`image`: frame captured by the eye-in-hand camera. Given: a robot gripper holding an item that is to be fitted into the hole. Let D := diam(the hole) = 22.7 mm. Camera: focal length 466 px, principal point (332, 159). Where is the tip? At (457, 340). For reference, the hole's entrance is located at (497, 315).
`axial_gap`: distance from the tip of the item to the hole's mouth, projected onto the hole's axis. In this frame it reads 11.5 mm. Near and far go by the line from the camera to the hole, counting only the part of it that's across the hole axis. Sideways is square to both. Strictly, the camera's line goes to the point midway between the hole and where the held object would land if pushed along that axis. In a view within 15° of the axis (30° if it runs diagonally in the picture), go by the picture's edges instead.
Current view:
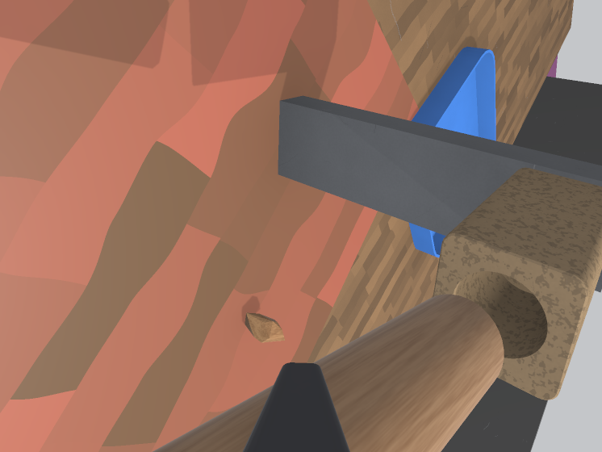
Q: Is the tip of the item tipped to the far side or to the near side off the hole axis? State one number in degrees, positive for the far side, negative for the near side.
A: 15

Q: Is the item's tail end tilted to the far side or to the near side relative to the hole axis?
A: near side

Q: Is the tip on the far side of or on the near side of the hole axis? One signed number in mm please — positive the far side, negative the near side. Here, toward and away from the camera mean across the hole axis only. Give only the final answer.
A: 3.9

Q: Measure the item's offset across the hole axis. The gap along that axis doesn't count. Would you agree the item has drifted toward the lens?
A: No

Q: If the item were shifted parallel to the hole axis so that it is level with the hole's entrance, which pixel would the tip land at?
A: (475, 315)

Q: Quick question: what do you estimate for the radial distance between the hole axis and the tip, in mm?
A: 5.6 mm
